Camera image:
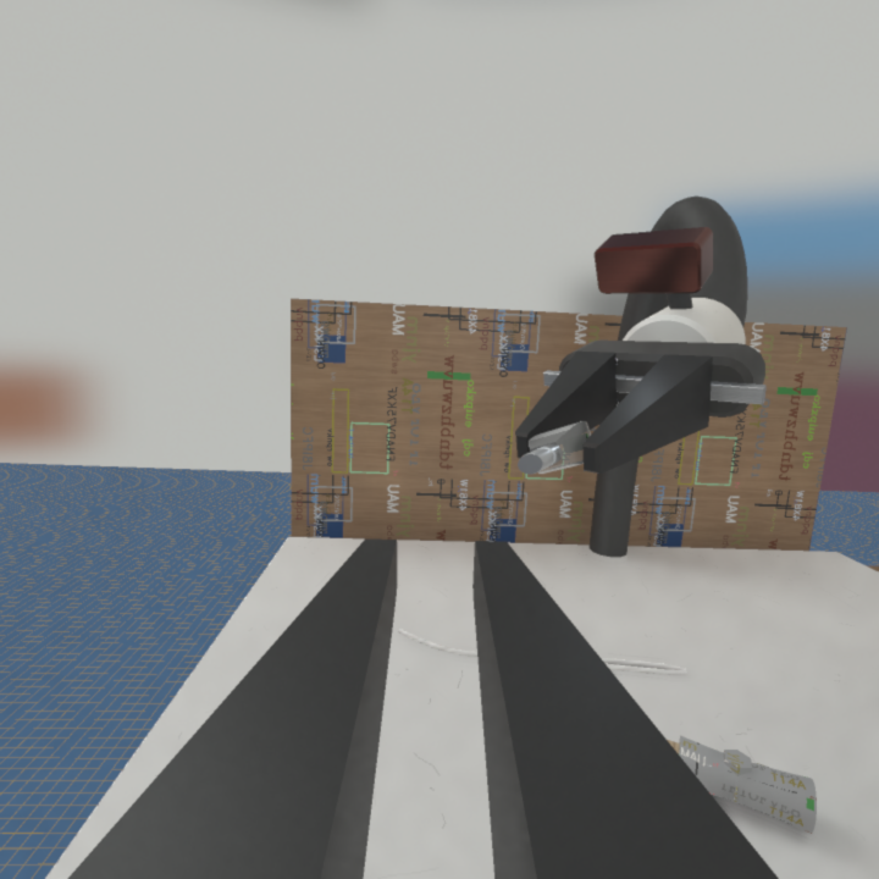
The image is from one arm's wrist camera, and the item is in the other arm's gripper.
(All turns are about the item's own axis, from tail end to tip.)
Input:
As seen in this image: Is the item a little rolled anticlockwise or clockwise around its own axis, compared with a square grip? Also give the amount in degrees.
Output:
23° anticlockwise
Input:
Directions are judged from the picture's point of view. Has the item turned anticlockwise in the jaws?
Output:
Yes
